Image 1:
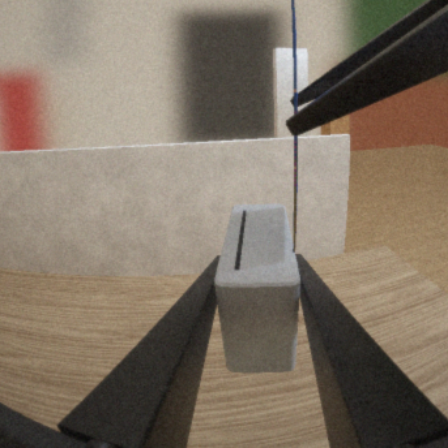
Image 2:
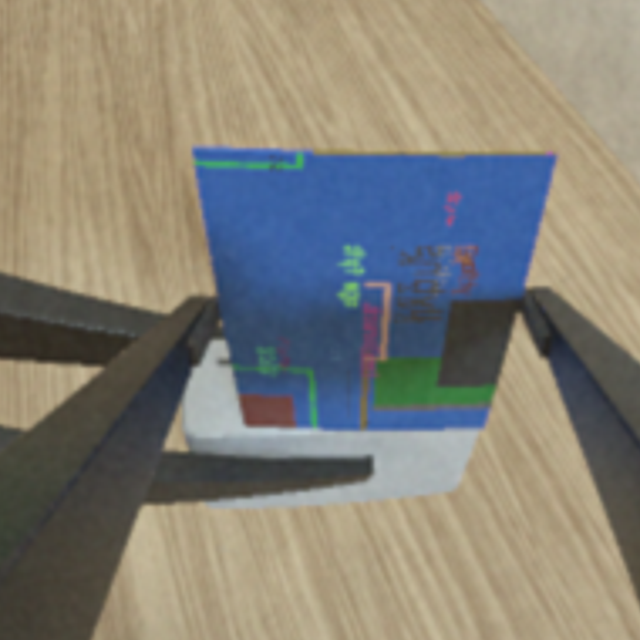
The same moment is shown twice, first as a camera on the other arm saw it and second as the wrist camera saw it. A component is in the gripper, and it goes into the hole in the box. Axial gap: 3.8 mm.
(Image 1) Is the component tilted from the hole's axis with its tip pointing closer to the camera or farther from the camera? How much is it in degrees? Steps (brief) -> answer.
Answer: If it were straight, the component would be seen about 66° from end-on
It's seen about 64° from end-on
Its rear end leans 66 - 64 = 2° closer to the camera, so its tip points farther from the camera
Answer: 2° farther
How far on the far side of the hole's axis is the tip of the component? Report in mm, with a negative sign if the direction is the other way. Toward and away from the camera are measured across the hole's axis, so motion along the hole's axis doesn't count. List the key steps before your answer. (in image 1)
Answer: Image 1: tip at (295, 219), hole at (241, 234)
Image 2: tip at (364, 429), hole at (329, 357)
Let g be the gap along the axis, d the offset away from image 1's camera, and s the offset to the right in image 1
s ≈ 23.1 mm
In image 1 it looks 5.0 mm out along the axis: 0.89 g + 0.45 d - 0.05 s = 5.0
In image 2 it looks 8.5 mm across the axis (right is positive): 0.99 d + 0.11 s = 8.5
Solving: g = 3.9 mm, d = 6.0 mm
Answer: +6.0
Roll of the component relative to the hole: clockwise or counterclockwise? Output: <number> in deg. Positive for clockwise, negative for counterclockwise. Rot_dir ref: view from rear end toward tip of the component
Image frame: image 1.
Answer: +7
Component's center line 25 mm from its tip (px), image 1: (296, 164)
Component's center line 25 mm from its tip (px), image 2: (366, 374)
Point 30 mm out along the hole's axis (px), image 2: (332, 284)
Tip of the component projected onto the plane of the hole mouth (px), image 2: (363, 437)
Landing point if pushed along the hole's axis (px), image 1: (295, 227)
